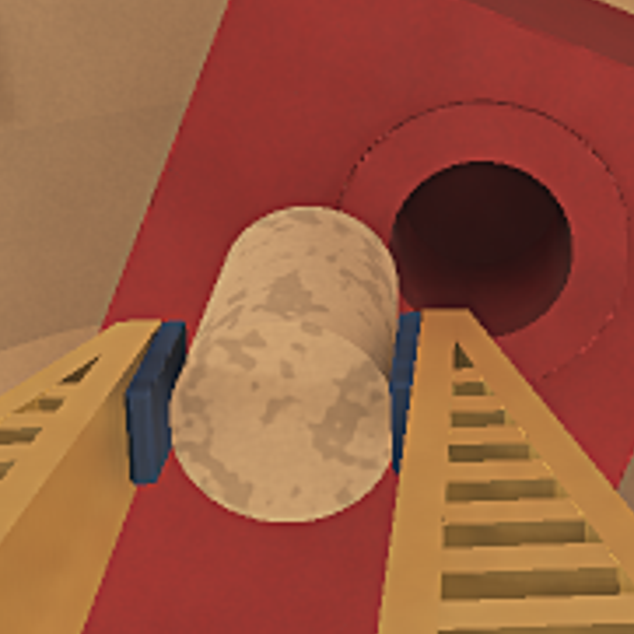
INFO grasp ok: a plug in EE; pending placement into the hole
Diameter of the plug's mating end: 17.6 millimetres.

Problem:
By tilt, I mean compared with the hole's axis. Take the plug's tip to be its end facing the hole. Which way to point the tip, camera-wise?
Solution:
Away from the camera.
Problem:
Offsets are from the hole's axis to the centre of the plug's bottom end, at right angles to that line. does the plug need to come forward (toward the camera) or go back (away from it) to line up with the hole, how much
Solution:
forward, 3 mm
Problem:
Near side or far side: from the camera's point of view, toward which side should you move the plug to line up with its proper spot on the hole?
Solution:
Near side
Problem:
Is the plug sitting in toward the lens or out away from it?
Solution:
out
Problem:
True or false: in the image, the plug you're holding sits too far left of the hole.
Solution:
True
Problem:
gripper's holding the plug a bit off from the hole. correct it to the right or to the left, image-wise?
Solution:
to the right
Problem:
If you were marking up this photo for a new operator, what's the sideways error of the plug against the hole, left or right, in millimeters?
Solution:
Left, 16 mm
